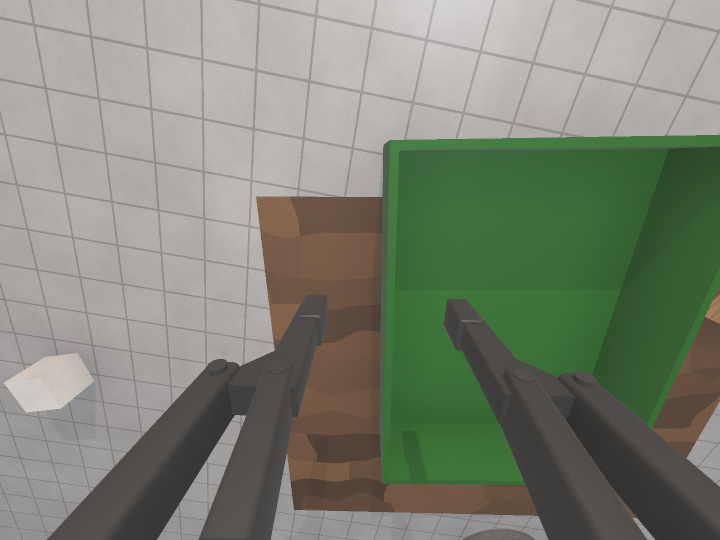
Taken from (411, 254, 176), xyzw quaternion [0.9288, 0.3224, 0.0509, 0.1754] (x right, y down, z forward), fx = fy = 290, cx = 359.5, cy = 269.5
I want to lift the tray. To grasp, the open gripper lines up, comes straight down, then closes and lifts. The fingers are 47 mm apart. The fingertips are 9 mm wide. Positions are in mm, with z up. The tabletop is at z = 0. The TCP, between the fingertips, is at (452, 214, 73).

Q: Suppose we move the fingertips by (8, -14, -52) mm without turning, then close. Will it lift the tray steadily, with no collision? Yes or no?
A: Yes
